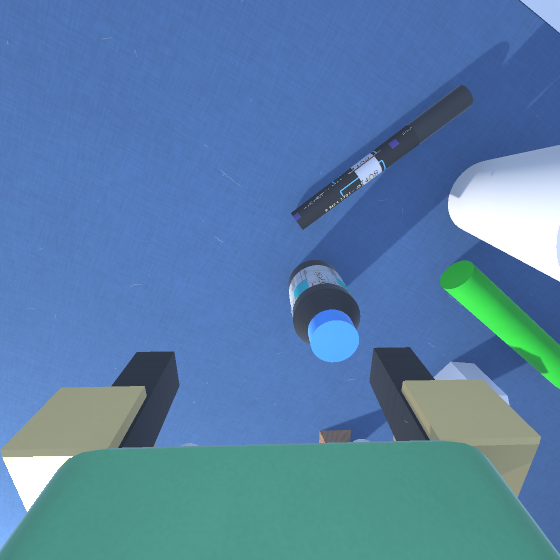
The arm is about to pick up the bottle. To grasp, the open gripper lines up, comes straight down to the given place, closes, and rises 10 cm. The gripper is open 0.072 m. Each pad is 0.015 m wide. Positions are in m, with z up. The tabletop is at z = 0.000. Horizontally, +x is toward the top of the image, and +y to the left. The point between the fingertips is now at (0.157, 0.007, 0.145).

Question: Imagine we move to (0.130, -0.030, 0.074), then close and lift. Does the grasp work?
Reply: Yes.
